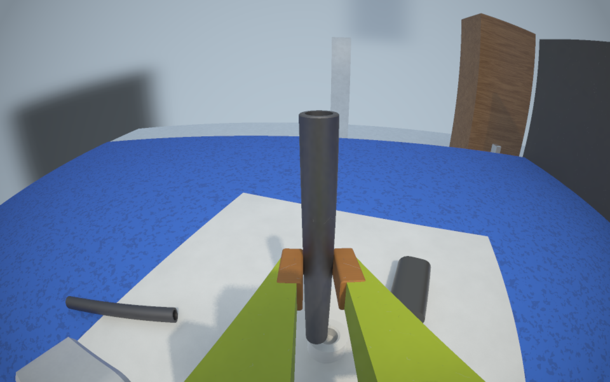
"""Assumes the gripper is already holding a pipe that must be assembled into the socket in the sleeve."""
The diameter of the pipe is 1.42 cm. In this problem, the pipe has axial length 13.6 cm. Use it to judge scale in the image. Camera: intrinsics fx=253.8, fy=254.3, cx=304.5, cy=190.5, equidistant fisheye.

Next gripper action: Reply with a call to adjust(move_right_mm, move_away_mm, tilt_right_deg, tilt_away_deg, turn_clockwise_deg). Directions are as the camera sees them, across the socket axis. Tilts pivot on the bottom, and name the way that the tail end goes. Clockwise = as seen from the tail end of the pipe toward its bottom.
adjust(7.7, 8.1, 1, 0, 0)

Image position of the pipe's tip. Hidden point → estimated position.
(316, 335)

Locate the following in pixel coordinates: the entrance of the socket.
(328, 334)

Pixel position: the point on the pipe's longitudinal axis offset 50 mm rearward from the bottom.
(317, 287)

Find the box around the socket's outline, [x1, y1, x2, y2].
[317, 326, 338, 343]

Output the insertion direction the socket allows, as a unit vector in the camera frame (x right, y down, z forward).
[0.00, 0.89, 0.46]

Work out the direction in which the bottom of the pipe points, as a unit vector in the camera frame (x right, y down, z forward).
[0.02, 0.89, 0.46]

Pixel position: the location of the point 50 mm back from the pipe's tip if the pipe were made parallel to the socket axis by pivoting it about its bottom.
(319, 287)

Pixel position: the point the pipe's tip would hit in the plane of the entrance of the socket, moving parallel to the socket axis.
(316, 343)

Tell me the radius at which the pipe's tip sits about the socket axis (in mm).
11.2 mm
